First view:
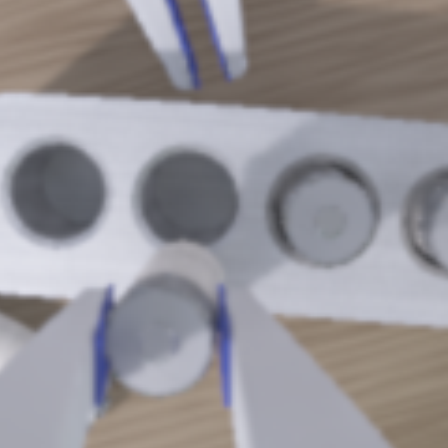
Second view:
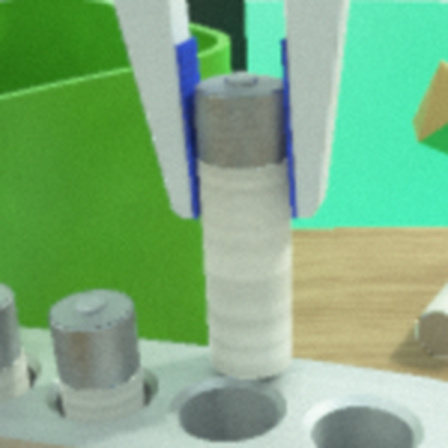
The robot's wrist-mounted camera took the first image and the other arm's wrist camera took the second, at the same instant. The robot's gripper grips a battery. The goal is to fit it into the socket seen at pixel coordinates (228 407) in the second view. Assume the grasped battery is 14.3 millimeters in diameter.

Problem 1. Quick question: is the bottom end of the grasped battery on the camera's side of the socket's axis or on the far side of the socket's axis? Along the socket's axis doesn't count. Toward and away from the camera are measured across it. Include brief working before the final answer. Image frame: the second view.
Tip at (251, 359), socket at (228, 407)
Gap along the axis ≈ 1.3 mm
Pushed straight in, it lands at (251, 365)
Its miss has a component of 41.4 px away from the camera
Scale that way ≈ 3.14 px/mm
Offset = 41.4 / 3.14 = 13.2 mm
Answer: far side
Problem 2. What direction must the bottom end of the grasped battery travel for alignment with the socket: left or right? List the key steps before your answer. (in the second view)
Tip at (251, 359), socket at (228, 407)
Gap along the axis ≈ 1.3 mm
Pushed straight in, it lands at (251, 365)
Its miss has a component of 24.7 px right
Scale that way ≈ 5.84 px/mm
Offset = 24.7 / 5.84 = 4.2 mm
Answer: left
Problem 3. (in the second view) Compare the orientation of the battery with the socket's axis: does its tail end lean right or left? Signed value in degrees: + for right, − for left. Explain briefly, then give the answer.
Tip at (251, 359)
50 mm back along its center line: (241, 83)
If it were straight, that would be at (241, 83)
The difference has a component of 0.0 px left
At about 6.67 px/mm, that's 0.0 / 6.67 = 0.0 mm
Its tail end leans asin(0.0 / 50) = 0° that way
Answer: 0
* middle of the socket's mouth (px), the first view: (188, 201)
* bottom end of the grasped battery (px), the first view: (183, 283)
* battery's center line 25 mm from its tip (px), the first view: (172, 308)
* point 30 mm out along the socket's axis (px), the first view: (176, 217)
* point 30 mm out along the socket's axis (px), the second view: (220, 243)
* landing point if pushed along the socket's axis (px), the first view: (183, 282)
